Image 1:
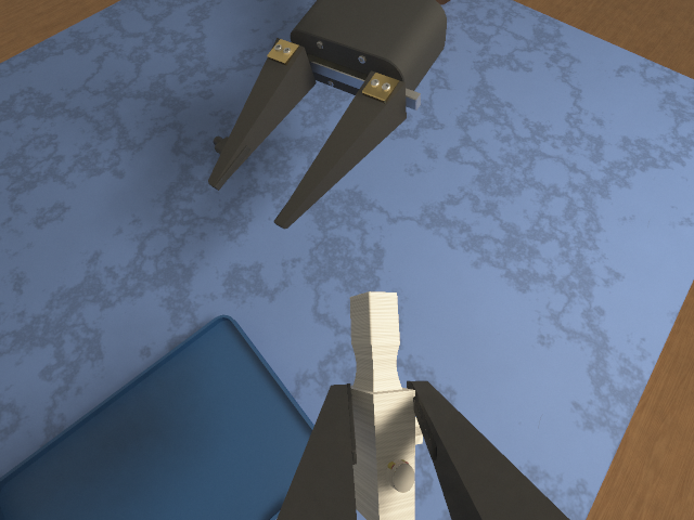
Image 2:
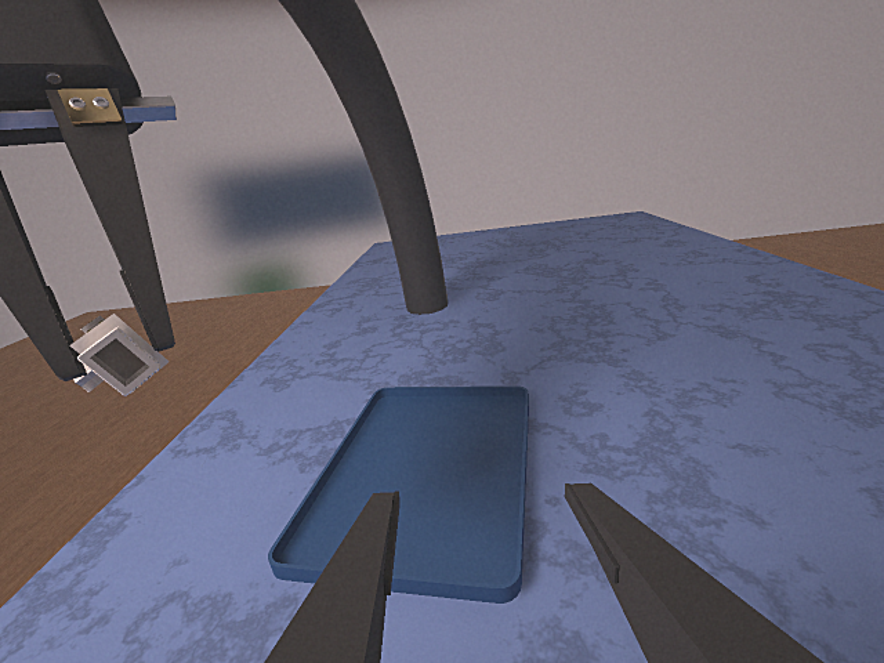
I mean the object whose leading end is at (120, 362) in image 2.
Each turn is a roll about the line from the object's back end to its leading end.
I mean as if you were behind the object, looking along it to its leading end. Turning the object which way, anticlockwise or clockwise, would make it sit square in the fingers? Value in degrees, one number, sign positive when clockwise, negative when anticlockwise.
-23.7
